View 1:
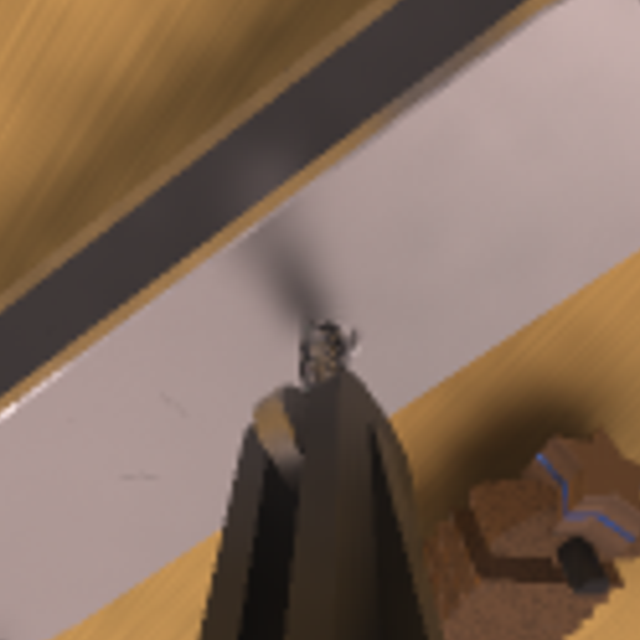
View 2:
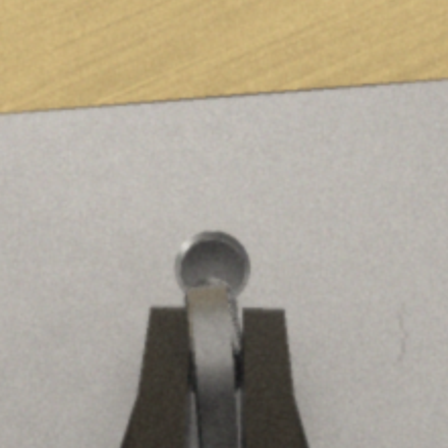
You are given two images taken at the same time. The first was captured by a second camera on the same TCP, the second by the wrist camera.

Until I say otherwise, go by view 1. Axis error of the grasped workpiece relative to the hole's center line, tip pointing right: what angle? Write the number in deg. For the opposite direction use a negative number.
+8
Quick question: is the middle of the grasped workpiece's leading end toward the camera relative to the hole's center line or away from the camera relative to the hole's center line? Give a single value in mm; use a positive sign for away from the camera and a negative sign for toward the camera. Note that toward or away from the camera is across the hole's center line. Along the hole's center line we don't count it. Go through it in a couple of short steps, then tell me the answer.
Tip at (322, 339), hole at (332, 346)
Gap along the axis ≈ 1.1 mm
Pushed straight in, it lands at (319, 331)
Its miss has a component of 19.0 px toward the camera
Scale that way ≈ 5.9 px/mm
Offset = 19.0 / 5.9 = 3.2 mm
So: -3.2
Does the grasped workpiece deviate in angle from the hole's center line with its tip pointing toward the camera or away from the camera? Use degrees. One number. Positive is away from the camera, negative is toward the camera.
+24
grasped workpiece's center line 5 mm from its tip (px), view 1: (323, 361)
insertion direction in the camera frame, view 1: [-0.27, -0.75, 0.60]
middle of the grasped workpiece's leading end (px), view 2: (210, 302)
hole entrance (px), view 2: (212, 268)
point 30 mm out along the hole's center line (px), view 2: (212, 209)
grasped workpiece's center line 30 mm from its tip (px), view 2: (217, 423)
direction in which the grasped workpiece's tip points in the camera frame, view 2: [-0.01, -0.32, 0.95]
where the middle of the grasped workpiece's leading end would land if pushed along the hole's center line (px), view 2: (210, 303)
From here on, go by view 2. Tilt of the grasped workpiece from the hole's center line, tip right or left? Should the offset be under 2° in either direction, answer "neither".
neither
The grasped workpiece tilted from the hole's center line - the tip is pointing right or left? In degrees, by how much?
left, 1°
